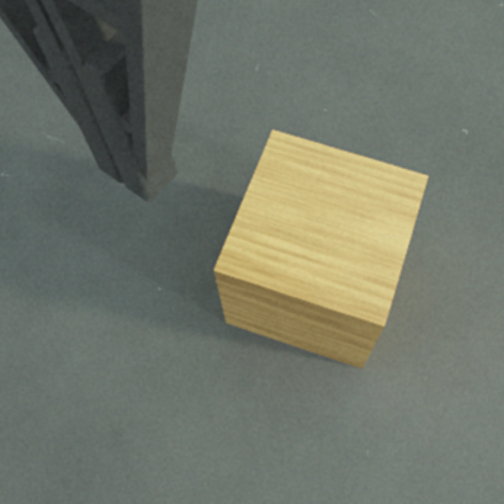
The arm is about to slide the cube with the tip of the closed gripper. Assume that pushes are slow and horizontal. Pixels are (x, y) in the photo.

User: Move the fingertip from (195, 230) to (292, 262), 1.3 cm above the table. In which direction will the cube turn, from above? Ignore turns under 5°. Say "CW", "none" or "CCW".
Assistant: none

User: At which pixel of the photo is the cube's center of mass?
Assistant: (319, 255)

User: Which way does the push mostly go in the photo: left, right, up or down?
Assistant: right
